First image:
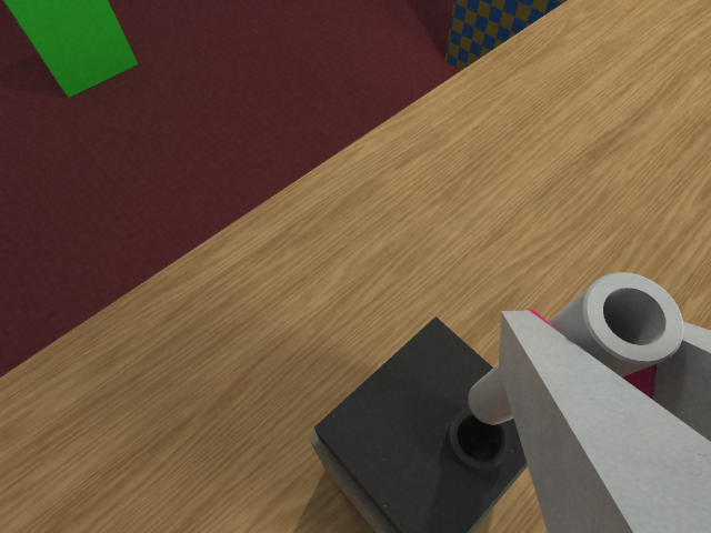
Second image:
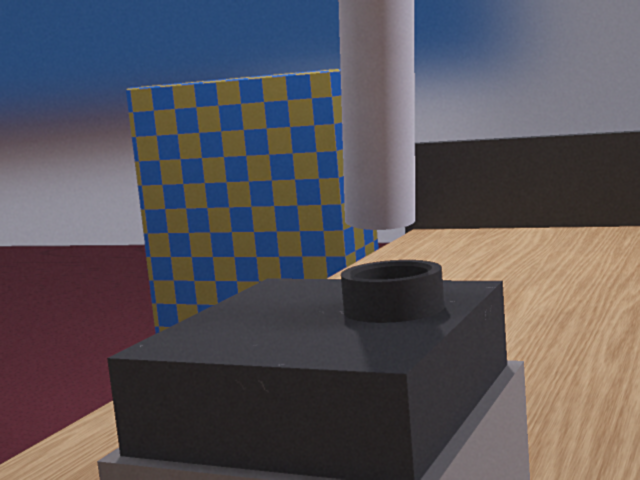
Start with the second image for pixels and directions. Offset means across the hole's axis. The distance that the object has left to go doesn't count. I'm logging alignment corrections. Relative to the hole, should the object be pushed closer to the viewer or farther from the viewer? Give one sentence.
It should be pushed closer to the viewer.
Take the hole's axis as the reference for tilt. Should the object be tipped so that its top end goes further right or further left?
left
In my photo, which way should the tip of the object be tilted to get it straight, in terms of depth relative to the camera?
Toward the camera
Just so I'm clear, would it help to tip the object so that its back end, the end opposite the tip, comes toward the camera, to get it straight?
No
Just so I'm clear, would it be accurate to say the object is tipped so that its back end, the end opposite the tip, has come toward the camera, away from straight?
Yes
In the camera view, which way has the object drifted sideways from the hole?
To the left
